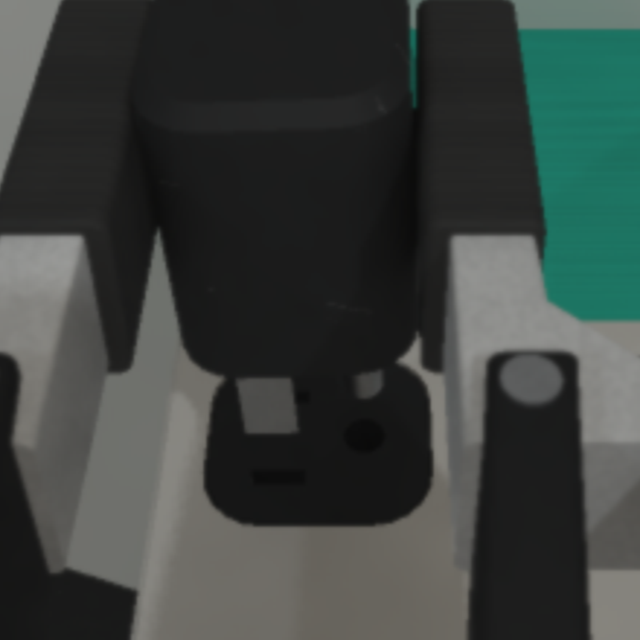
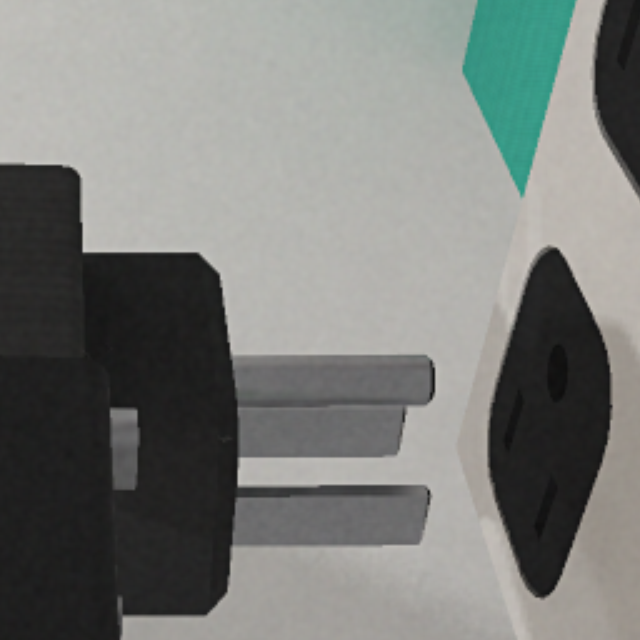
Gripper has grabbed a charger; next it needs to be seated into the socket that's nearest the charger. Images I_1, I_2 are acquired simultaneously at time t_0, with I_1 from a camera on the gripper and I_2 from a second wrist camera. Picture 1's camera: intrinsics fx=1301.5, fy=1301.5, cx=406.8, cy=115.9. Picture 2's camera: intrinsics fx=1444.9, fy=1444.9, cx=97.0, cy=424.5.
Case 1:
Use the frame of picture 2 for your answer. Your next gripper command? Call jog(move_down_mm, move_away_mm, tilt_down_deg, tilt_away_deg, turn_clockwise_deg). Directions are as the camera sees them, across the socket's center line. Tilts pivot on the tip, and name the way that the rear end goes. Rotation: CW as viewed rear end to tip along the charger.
jog(-1.0, 1.1, -2, -2, 0)
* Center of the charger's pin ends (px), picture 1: (316, 387)
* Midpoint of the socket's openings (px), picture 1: (319, 435)
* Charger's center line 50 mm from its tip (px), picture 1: (281, 69)
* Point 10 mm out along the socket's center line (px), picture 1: (318, 387)
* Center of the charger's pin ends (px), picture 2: (421, 429)
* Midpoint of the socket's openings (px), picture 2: (541, 422)
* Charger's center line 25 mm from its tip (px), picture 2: (155, 431)
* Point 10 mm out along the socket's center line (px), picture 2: (438, 419)
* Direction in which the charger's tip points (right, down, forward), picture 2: [1.00, -0.01, 0.01]
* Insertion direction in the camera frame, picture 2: [1.00, 0.03, 0.04]
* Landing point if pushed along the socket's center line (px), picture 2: (545, 432)
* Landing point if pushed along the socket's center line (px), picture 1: (319, 444)
